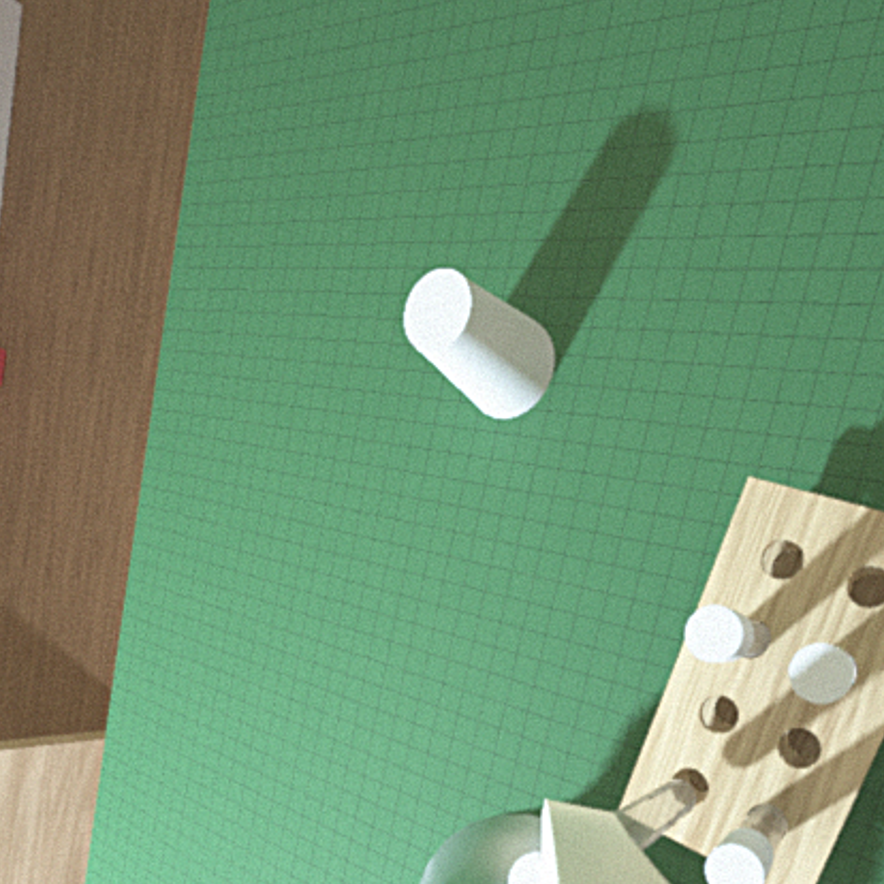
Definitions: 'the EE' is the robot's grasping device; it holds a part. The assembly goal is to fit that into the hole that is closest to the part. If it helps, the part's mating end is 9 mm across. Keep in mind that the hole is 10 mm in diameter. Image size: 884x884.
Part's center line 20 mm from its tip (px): (654, 813)
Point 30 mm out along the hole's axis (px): (655, 810)
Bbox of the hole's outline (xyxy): [670, 767, 708, 805]
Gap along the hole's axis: 10 mm
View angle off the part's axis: 19°
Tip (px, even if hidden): (678, 796)
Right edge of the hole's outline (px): (708, 788)
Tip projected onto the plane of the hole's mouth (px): (689, 789)

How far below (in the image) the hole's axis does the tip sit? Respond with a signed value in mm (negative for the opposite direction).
1
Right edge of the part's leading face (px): (695, 798)
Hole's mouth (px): (689, 786)
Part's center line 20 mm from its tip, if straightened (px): (654, 814)
